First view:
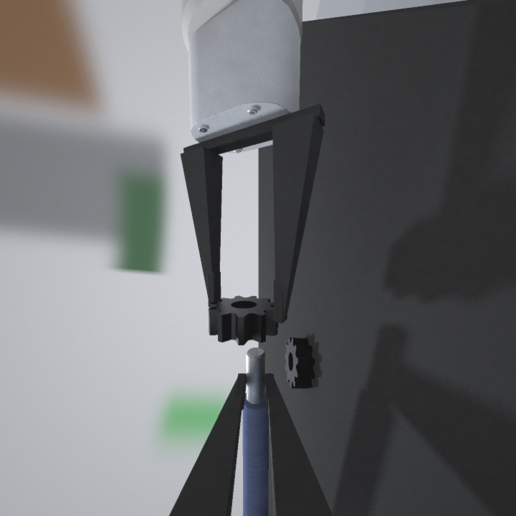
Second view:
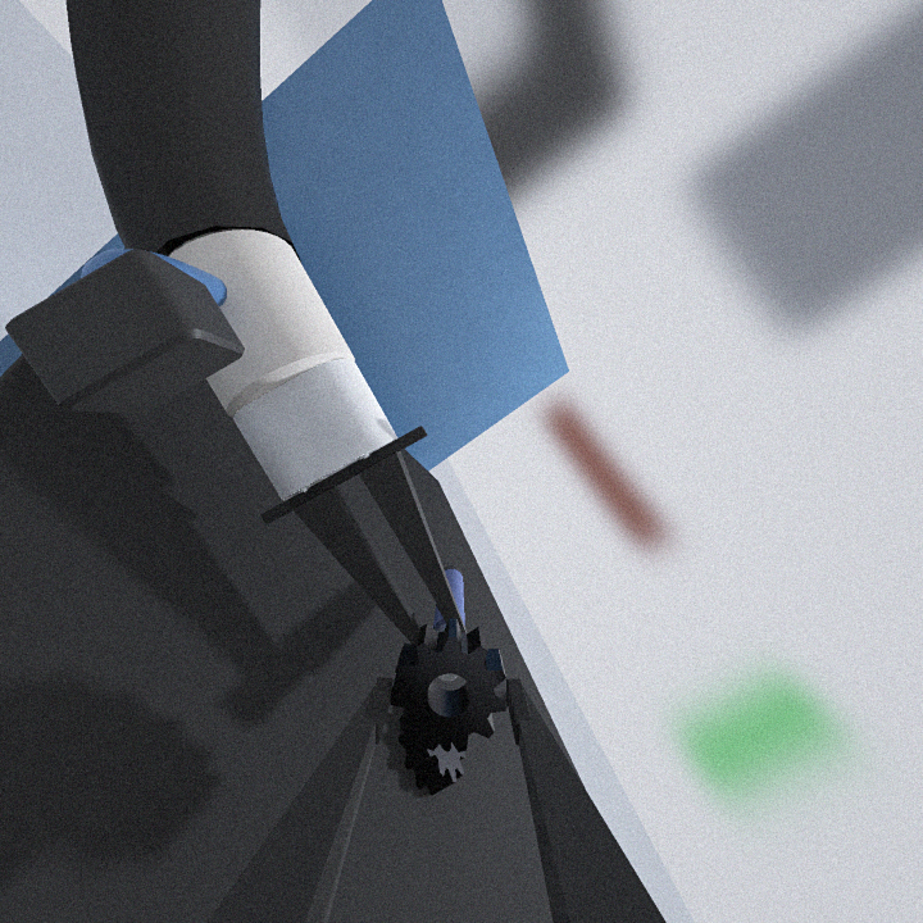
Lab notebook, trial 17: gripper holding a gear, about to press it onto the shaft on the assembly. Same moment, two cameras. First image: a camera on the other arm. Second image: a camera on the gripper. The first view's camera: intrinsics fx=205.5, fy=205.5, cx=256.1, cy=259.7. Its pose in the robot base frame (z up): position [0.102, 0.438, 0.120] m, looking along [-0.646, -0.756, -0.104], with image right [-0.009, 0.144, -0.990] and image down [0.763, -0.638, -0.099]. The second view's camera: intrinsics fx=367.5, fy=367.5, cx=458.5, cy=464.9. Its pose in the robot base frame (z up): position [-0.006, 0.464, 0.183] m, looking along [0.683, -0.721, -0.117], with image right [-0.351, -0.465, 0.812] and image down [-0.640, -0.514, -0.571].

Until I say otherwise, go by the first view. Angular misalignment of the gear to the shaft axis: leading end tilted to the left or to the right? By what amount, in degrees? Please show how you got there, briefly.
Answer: Leading end at (244, 328)
10 mm back along its center line: (243, 313)
If it were straight, that would be at (243, 313)
The difference has a component of 0.0 px to the right
At about 1.49 px/mm, that's 0.0 / 1.49 = 0.0 mm
Its back end leans asin(0.0 / 10) = 0° that way
Answer: 0°
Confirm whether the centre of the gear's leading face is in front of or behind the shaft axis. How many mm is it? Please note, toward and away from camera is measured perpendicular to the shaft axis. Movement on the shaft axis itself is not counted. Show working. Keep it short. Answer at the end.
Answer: The first view: leading end at (244, 328), shaft at (255, 351)
The second view: leading end at (450, 670), shaft at (446, 669)
Let g be the gap along the axis, d the offset away from the first view's camera, and s the offset to the right in the first view
s ≈ -8.3 mm
In the first view it looks 14.5 mm out along the axis: 0.87 g + 0.49 d + 0.01 s = 14.5
In the second view it looks 1.5 mm across the axis (right is positive): 0.57 d - 0.82 s = 1.5
Solving: g = 22.0 mm, d = -9.3 mm
Answer: 9.3 mm in front
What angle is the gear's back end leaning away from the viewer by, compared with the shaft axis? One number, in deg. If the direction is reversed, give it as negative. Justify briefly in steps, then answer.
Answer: Leading end at (244, 328)
10 mm back along its center line: (243, 313)
If it were straight, that would be at (243, 313)
The difference has a component of 0.1 px away from the viewer
At about 0.53 px/mm, that's 0.1 / 0.53 = 0.2 mm
Its back end leans asin(0.2 / 10) = 1° that way, so its leading end points toward the viewer
Answer: 1
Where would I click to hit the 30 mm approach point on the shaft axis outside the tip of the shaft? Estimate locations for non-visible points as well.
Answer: (255, 311)
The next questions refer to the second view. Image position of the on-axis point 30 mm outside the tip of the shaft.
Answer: (444, 710)
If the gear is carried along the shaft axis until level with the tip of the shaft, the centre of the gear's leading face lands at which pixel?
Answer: (451, 645)
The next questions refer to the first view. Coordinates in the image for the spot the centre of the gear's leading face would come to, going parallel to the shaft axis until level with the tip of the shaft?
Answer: (244, 359)
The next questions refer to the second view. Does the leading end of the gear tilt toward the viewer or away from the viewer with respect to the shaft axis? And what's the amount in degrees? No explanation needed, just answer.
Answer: 1° toward
